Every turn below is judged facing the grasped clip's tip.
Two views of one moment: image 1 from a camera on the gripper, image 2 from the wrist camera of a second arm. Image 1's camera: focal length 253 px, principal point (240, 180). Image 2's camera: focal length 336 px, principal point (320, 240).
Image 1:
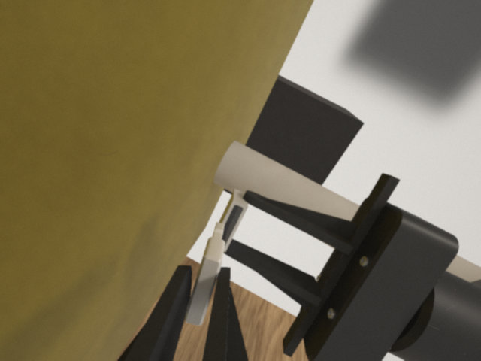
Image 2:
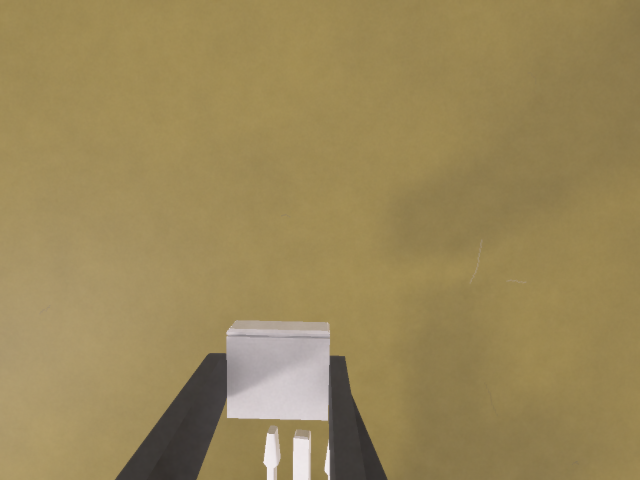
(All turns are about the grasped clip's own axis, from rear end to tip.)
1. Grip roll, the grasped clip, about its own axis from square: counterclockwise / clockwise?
counterclockwise
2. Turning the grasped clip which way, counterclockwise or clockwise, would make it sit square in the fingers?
clockwise
